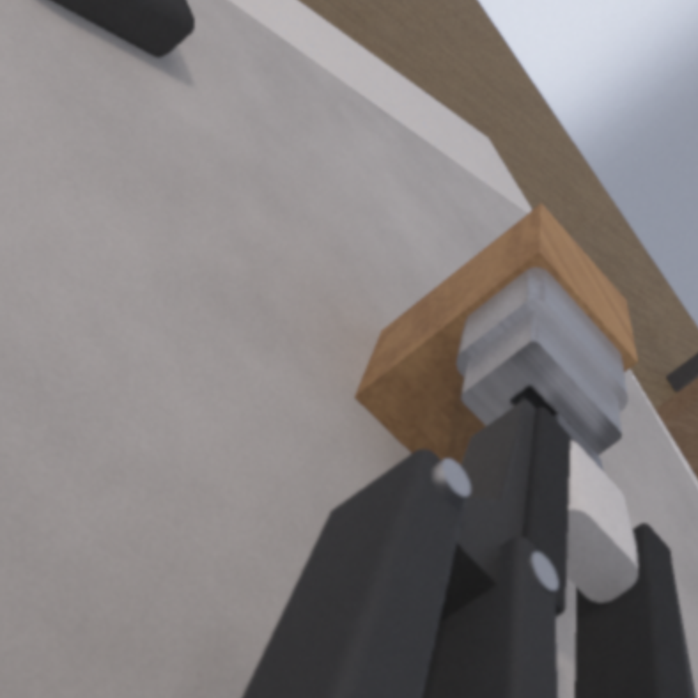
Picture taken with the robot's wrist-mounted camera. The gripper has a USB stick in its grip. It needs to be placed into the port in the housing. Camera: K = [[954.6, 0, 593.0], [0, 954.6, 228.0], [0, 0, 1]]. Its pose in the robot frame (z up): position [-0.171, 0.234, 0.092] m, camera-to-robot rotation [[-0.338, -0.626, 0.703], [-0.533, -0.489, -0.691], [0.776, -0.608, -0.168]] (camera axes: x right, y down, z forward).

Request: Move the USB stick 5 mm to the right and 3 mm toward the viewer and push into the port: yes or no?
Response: No. That move goes the wrong way. Tilt the USB stick's tail end 4 deg to the left, pivoting on its leading end. Move the USB stick 5 mm to the left and 3 mm toward the viewer. Then guide it straight in.
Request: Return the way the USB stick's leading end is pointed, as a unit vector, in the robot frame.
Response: [0.89, -0.45, -0.05]
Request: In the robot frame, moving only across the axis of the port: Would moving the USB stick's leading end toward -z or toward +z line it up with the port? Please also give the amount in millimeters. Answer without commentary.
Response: 2 mm -z
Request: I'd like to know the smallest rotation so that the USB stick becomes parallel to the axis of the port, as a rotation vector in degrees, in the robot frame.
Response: [-1, -3, -2]
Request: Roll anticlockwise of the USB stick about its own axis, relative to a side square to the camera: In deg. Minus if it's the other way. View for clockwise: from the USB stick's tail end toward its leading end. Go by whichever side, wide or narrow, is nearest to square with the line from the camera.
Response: 30
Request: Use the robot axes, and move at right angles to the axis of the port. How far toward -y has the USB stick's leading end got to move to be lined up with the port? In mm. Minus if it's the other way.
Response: -5
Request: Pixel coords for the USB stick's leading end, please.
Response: x=569, y=443
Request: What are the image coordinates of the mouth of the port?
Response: x=542, y=416
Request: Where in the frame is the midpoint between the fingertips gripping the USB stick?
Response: x=573, y=503
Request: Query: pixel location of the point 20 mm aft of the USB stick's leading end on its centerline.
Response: x=580, y=512
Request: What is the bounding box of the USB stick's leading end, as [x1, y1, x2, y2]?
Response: [537, 411, 601, 474]
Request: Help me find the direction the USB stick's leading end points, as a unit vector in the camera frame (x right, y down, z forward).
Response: [-0.11, -0.31, 0.95]
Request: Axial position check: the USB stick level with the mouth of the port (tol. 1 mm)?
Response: no
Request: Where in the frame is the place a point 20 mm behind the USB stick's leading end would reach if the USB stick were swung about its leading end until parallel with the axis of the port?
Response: x=572, y=513
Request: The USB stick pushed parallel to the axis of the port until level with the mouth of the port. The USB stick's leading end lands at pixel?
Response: x=569, y=431
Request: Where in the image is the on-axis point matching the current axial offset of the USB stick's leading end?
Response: x=542, y=428
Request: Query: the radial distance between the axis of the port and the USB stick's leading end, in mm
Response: 6
